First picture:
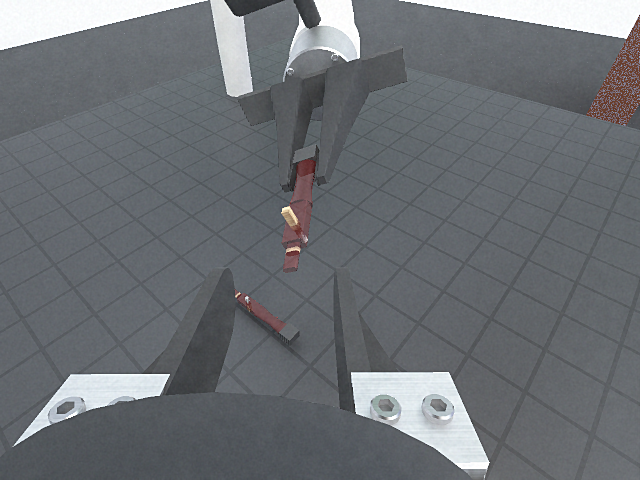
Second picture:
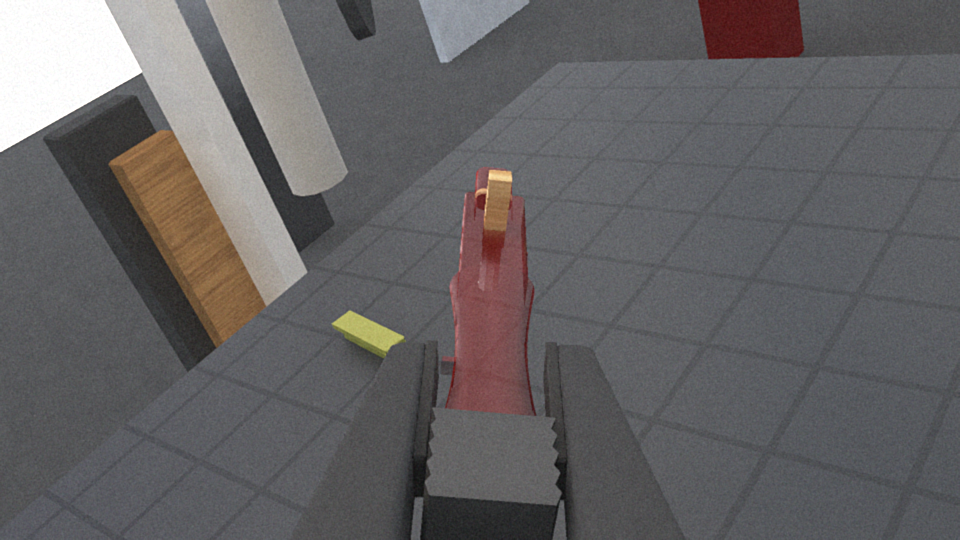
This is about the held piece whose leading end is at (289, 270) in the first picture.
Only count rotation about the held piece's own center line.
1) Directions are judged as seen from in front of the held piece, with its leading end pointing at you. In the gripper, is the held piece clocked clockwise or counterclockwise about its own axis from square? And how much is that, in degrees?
counterclockwise, 5 deg
